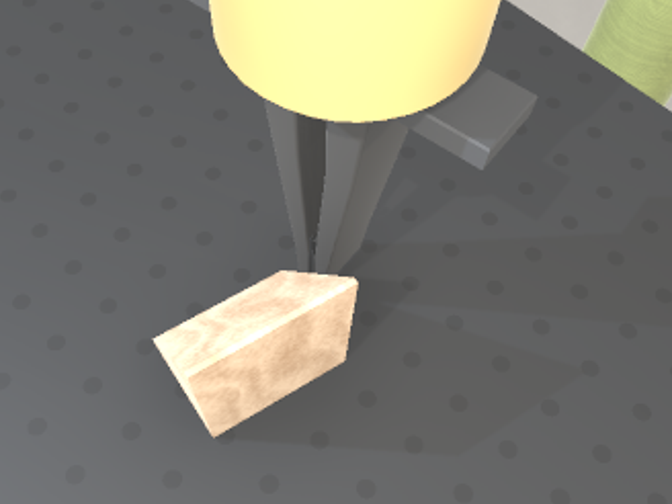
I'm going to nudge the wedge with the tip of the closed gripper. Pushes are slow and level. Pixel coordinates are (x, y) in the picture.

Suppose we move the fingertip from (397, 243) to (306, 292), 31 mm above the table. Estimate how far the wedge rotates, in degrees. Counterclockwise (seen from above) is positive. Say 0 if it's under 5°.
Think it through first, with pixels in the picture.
In the picture, it goes mostly left.
The center of mass is at (255, 342). Projected to the push's height, it's at (252, 321).
The push's line passes through the center of mass.
Pushing left, through the center of mass, slides it with almost no turn.
Answer: 0
